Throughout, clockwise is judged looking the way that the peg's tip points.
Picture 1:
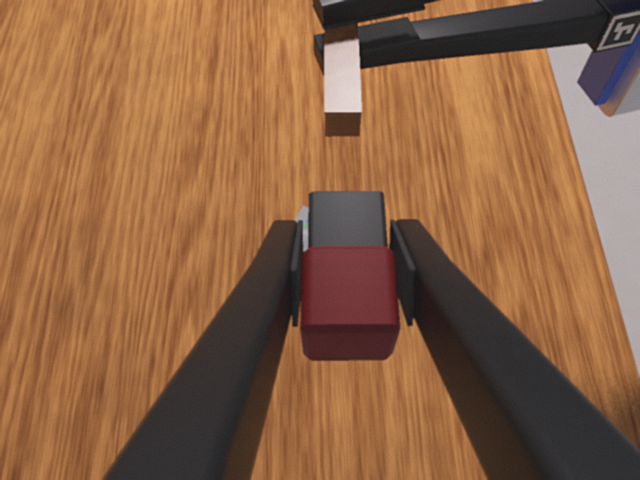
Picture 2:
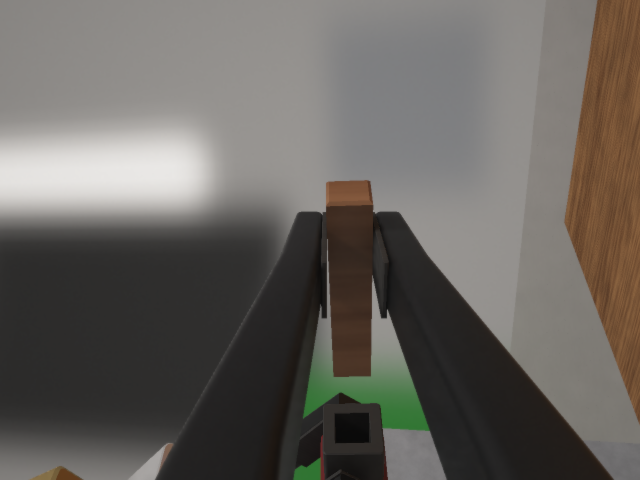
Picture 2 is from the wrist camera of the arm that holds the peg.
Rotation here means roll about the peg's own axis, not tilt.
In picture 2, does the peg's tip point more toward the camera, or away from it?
away
